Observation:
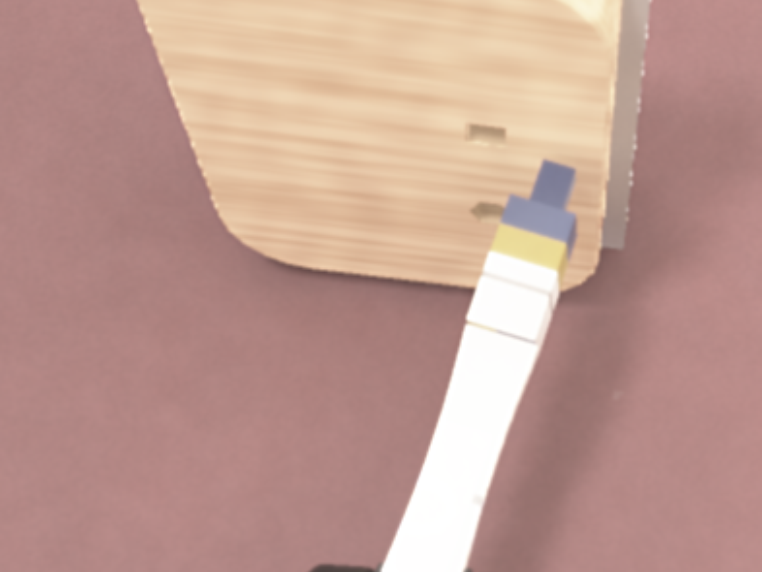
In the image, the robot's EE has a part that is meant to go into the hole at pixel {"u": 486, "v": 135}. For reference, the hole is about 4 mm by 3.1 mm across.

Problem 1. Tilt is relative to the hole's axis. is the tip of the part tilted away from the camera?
no
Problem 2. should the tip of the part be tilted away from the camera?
yes
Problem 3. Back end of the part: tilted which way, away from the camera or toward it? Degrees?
Away from the camera, 14°
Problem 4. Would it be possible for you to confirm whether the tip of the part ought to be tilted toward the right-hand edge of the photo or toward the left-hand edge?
It ought to be tilted toward the left-hand edge.
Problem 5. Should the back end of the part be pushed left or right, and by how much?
Right, 10°
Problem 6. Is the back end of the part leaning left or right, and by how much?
Left, 10°
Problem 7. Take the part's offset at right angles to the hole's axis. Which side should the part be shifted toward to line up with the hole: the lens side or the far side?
the lens side
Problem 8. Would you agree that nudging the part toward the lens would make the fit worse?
No
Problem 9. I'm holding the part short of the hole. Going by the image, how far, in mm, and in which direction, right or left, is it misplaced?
7.9 mm, right
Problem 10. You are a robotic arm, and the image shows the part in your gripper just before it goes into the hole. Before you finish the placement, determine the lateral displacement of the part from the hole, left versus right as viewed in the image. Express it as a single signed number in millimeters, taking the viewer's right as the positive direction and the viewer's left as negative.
+7.9 mm
